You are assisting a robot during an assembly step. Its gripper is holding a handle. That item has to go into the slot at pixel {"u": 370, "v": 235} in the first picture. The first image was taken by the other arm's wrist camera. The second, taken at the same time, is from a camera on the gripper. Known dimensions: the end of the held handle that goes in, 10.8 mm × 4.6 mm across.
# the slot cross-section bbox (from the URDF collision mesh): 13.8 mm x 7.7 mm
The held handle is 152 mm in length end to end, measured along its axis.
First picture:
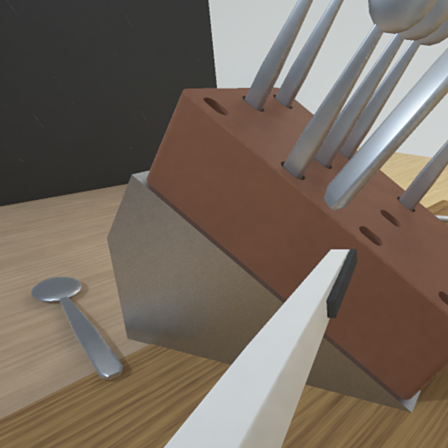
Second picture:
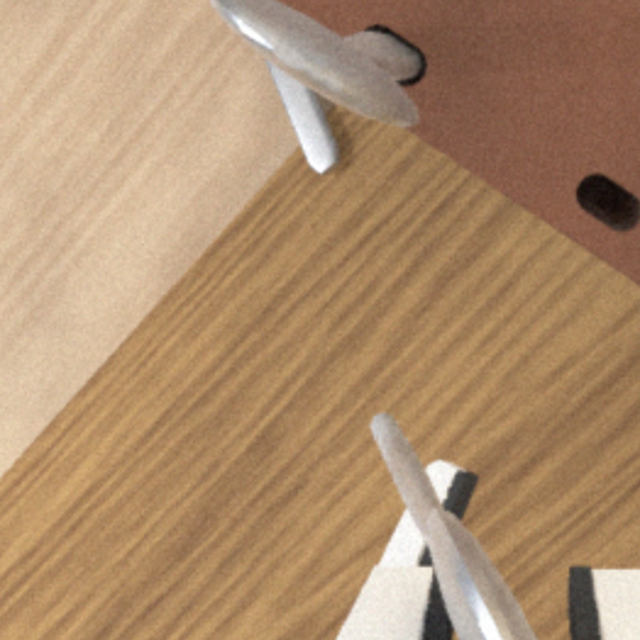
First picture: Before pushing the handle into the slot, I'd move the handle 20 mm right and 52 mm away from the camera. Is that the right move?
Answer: Not yet. Swing the handle's back end 6° left and 11° towards the camera, pivoting on its leading end. Twist it 33° counterclockwise, as seen from its back end. Then make that move, and guide it straight in.
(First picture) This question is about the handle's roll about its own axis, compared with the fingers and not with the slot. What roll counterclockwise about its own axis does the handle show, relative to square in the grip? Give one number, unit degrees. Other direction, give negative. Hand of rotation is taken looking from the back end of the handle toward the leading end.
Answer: 24
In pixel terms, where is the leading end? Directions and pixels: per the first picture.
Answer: [329, 204]
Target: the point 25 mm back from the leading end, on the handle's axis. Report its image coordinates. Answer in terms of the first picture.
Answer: [379, 148]
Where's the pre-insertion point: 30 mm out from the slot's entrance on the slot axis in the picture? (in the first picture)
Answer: [406, 189]
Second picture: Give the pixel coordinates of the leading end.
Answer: [389, 438]
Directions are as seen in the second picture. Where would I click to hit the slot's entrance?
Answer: [609, 202]
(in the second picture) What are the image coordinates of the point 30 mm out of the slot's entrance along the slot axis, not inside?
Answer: [620, 221]
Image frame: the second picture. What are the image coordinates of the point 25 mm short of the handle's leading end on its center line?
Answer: [400, 460]
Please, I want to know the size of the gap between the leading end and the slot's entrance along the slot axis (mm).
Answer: 29
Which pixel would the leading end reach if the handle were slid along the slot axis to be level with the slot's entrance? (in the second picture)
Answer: [402, 398]
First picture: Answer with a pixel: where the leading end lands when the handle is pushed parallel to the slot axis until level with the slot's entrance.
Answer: [289, 263]
